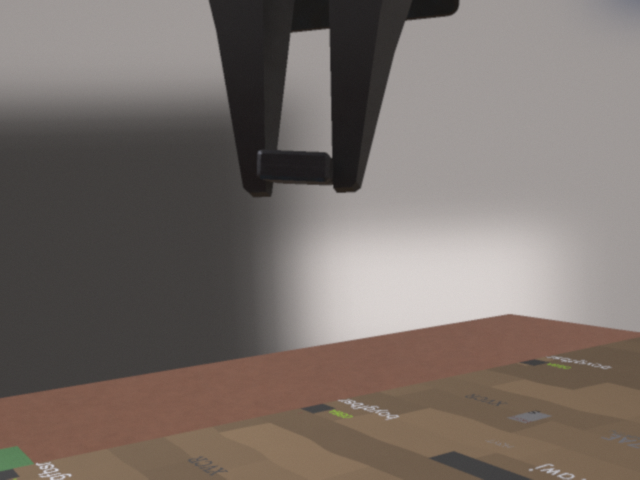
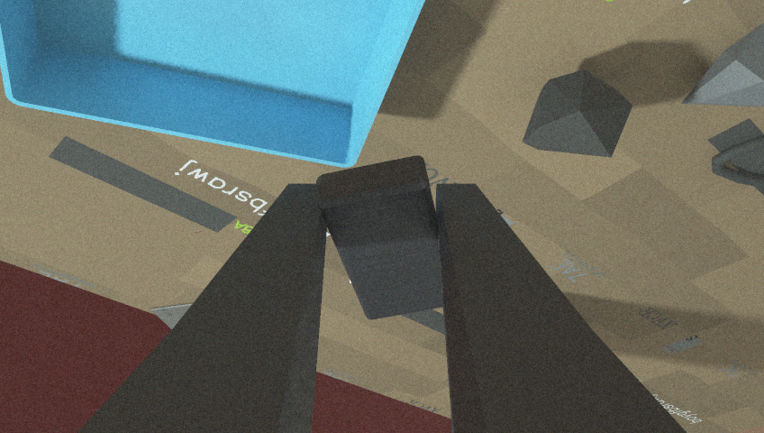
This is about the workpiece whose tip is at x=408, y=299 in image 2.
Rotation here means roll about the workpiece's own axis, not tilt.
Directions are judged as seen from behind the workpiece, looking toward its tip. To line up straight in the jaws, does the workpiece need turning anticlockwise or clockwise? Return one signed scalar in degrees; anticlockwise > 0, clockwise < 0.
-5
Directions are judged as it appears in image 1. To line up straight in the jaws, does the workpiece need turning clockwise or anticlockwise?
anticlockwise
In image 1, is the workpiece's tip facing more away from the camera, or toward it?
toward
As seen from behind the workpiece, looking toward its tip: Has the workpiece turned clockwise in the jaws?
no
